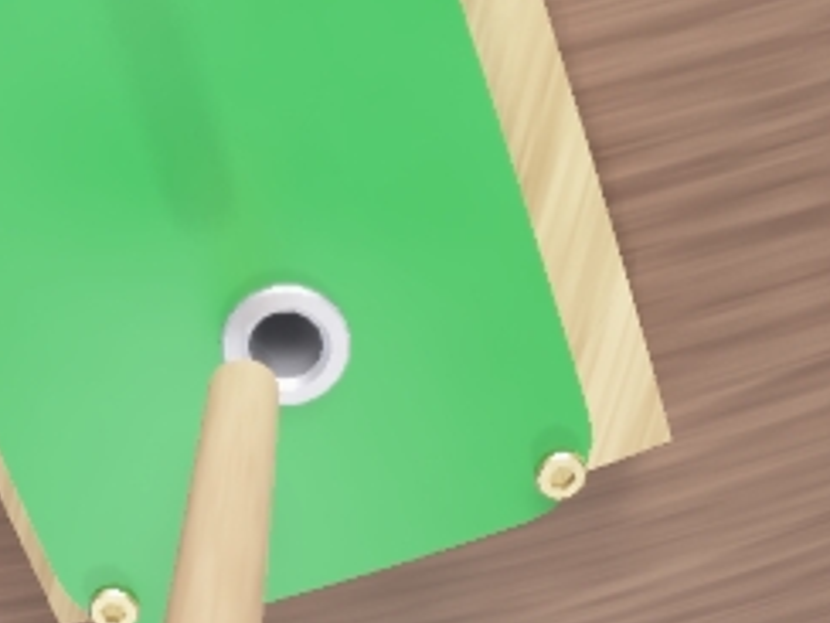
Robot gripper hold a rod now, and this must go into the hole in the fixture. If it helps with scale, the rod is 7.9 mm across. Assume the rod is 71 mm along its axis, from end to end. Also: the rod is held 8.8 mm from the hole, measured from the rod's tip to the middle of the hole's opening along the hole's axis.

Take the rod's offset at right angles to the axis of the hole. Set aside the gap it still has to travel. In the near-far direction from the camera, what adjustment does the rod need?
Move it nearer the camera.
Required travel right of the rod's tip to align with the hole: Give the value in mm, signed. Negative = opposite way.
4.8
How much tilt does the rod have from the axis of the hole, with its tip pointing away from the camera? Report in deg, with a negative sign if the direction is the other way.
0
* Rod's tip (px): [243, 392]
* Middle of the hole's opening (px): [285, 348]
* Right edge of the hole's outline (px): [323, 347]
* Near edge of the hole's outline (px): [285, 314]
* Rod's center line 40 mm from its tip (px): [218, 584]
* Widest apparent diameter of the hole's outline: 75 px
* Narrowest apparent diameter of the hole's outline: 68 px
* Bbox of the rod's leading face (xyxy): [207, 359, 279, 424]
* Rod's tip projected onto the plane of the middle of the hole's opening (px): [244, 360]
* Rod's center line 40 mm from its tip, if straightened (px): [240, 586]
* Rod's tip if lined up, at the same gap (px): [287, 380]
